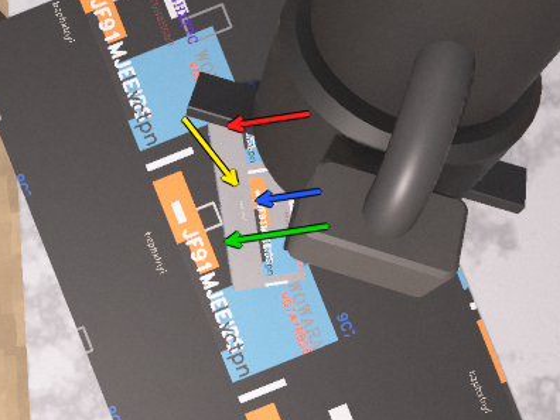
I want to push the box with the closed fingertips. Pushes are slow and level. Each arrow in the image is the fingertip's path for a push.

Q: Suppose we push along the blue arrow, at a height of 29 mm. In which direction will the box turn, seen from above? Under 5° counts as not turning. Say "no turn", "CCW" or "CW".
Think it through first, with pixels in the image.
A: The push goes from [318, 191] to [258, 200].
In the image, it goes mostly left.
The center of mass is at [254, 201].
The push's line passes through the center of mass.
Pushing left, through the center of mass, slides it with almost no turn.
Answer: no turn
